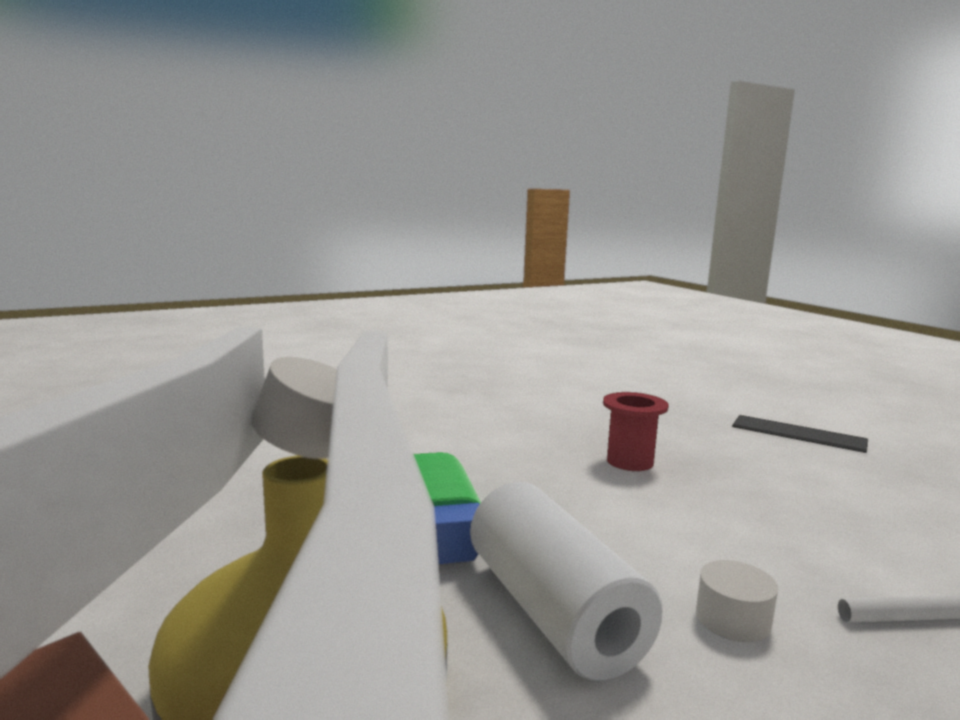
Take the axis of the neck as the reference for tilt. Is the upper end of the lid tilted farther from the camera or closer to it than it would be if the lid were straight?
closer
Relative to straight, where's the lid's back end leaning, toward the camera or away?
It's leaning toward the camera.
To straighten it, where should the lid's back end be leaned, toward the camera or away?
It should be leaned away from the camera.
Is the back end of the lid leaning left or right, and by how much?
Right, 21°
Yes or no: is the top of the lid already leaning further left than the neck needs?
no
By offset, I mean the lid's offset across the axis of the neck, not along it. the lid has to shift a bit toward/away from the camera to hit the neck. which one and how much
away, 2 mm
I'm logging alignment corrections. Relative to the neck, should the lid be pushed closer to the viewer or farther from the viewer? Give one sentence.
It should be pushed farther from the viewer.
